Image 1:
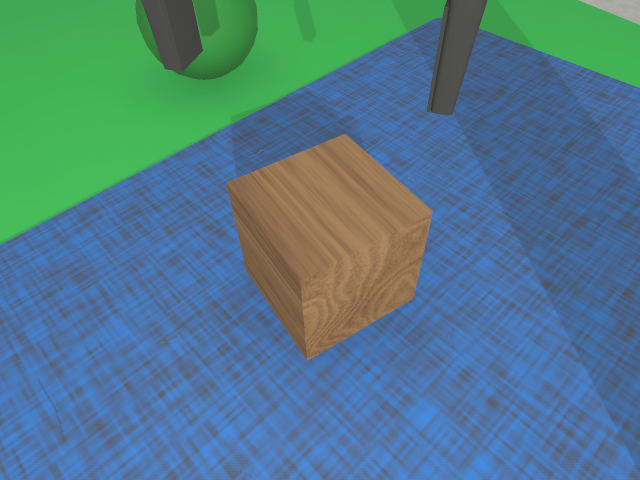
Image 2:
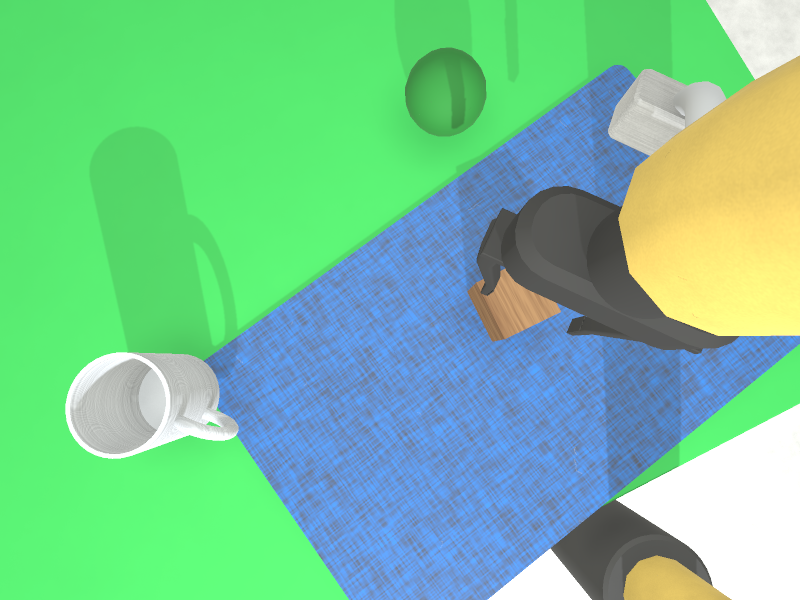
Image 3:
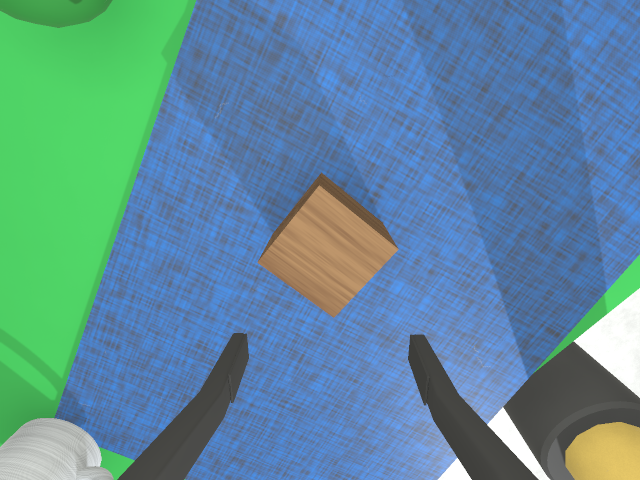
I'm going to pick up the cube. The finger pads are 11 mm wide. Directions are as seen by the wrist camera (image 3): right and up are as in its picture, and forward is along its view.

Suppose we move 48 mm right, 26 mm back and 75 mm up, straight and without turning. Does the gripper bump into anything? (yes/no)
no

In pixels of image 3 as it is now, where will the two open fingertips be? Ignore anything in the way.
(394, 116) and (601, 114)

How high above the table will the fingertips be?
102 mm

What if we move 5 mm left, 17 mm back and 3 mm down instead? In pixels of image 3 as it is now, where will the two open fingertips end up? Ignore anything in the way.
(221, 370) and (407, 372)

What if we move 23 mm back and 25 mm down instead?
(231, 455) and (430, 458)

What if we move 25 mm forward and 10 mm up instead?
(260, 305) and (393, 306)

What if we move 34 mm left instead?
(154, 345) and (314, 346)
